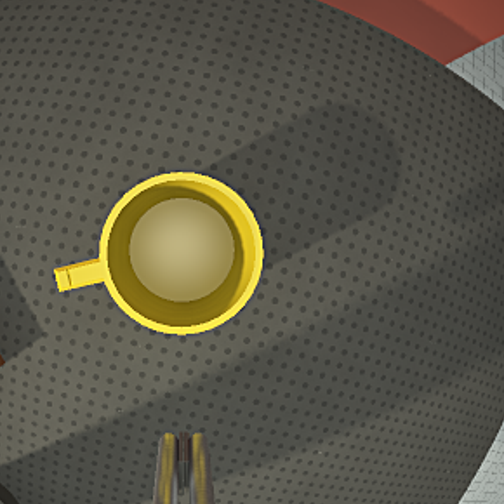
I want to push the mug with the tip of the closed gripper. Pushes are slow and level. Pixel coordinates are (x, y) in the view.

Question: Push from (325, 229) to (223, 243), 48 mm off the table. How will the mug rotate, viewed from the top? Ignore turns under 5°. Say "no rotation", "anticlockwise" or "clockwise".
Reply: no rotation

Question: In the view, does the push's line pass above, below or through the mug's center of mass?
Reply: Through it

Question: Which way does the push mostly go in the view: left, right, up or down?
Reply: left
